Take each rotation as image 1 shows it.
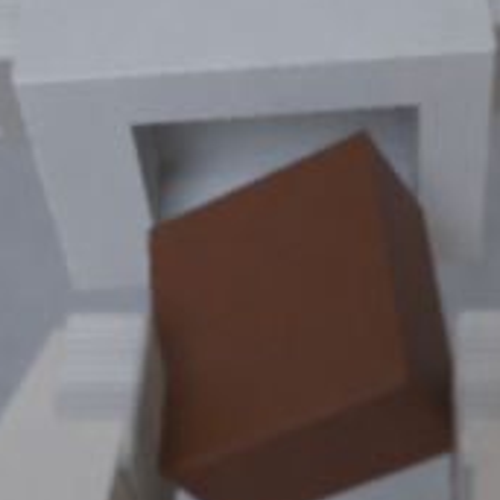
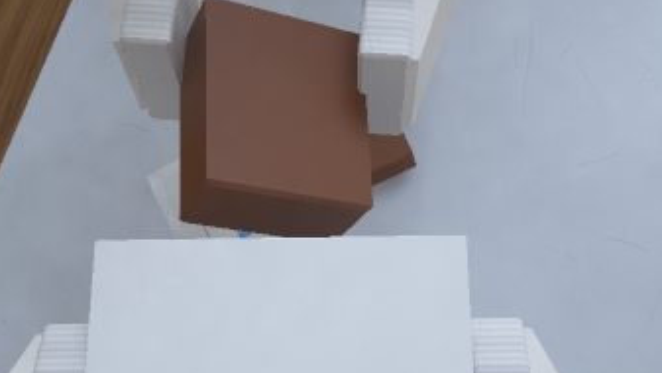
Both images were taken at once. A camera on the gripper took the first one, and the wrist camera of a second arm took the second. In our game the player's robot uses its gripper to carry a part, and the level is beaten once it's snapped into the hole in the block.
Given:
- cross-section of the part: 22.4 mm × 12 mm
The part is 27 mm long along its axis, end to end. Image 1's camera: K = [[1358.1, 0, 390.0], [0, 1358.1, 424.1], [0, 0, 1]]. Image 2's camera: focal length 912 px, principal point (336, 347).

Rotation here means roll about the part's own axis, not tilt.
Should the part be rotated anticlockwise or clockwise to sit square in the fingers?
Clockwise
